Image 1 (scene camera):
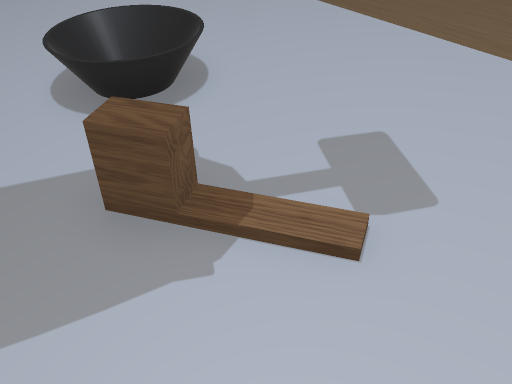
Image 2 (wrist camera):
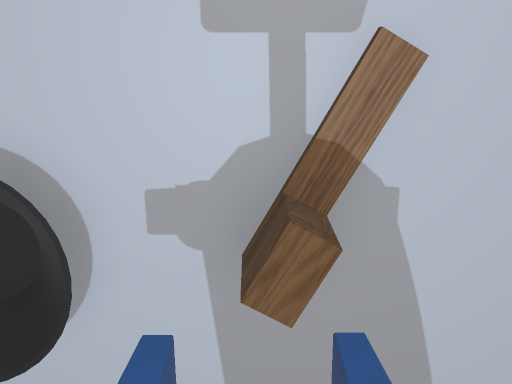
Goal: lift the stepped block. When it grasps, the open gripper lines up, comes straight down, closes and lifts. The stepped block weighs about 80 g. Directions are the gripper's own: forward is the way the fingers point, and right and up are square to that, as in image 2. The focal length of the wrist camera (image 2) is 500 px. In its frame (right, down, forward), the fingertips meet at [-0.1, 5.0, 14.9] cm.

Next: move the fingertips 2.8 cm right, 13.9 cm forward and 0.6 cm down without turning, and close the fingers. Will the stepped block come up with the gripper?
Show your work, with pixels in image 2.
Open fingertips: [259, 223] and [342, 223]
Their height above the table: 3.0 cm
Way in: clear.
The fingers overlap it by 3.4 cm from their tips.
Width at the pads: 3.9 cm
Once gripped, the pads press on it about 15° from head-on.
Weight: about 80 g
Center of mass: [302, 221], 0.2 cm horizontally from the middle of where it's gripped
The pads can hold that.
Answer: Yes
